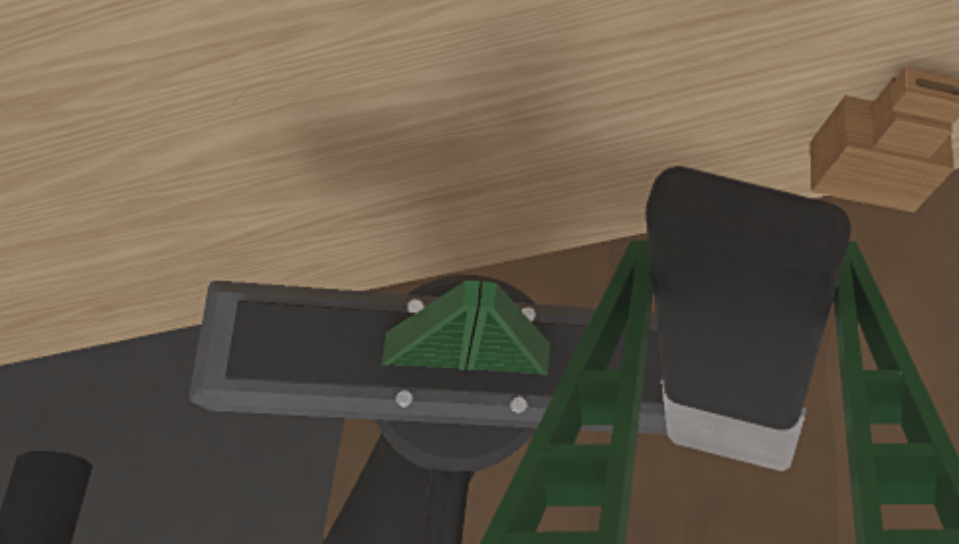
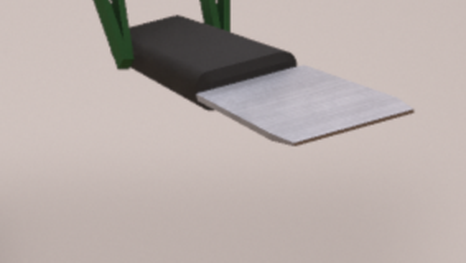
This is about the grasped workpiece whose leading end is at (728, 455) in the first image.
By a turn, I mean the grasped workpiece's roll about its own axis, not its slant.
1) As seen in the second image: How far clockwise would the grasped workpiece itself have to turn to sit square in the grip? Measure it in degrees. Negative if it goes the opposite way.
14
